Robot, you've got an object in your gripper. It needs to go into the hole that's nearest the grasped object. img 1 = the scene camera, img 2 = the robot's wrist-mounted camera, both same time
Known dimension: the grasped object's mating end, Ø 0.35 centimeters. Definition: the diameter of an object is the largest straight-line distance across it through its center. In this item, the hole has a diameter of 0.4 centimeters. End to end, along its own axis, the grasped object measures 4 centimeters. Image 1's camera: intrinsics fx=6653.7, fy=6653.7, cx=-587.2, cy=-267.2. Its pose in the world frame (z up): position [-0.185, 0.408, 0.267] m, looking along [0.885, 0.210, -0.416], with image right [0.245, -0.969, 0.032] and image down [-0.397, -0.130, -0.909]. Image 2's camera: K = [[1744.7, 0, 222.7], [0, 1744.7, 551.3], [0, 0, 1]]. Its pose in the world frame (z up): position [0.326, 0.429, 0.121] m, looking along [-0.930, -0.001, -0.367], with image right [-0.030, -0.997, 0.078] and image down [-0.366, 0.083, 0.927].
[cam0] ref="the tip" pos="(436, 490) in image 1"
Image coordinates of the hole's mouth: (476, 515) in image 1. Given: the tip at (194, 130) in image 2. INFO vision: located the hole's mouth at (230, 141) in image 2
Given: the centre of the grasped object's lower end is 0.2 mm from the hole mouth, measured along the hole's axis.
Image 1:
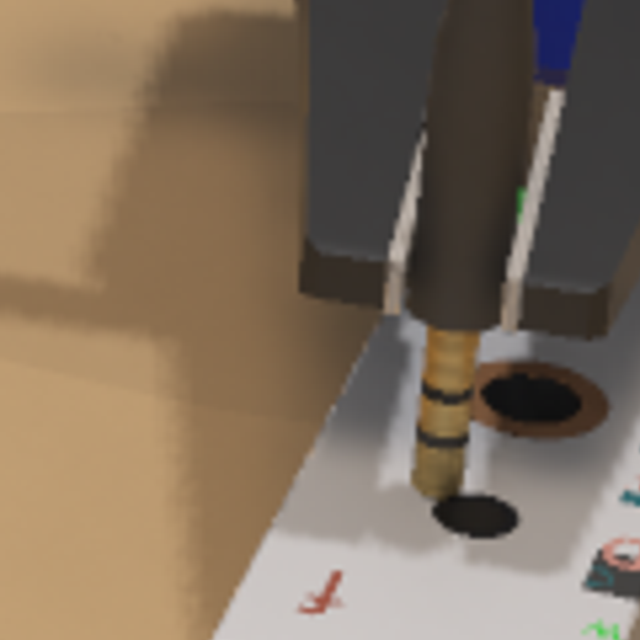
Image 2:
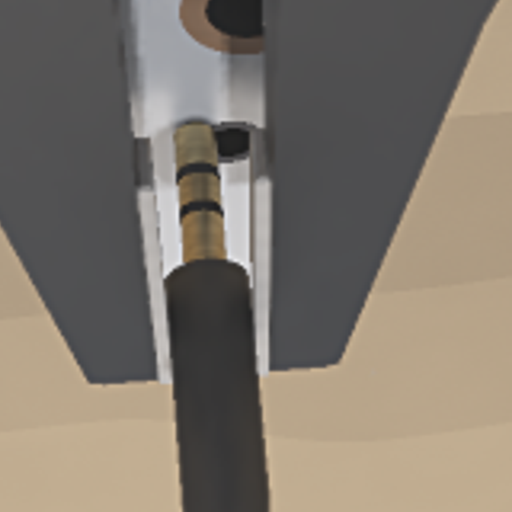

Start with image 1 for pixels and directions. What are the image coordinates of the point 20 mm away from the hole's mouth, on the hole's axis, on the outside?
(506, 253)

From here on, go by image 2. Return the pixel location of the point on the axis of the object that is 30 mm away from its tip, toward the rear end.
(222, 465)

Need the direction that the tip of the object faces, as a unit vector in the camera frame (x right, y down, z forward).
[-0.08, -0.93, 0.37]

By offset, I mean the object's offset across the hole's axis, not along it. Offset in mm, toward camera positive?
2.2 mm

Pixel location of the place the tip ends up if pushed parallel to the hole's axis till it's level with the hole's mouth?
(194, 129)

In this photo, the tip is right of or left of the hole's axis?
Left

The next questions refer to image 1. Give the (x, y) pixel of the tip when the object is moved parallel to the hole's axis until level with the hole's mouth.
(435, 492)

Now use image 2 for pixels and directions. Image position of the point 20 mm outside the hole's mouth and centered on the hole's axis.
(250, 356)

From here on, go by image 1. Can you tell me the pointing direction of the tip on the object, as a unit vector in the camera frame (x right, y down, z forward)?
[-0.03, 0.91, 0.42]

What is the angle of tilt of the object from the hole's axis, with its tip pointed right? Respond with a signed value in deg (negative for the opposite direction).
0

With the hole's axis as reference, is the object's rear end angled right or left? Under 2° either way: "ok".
ok
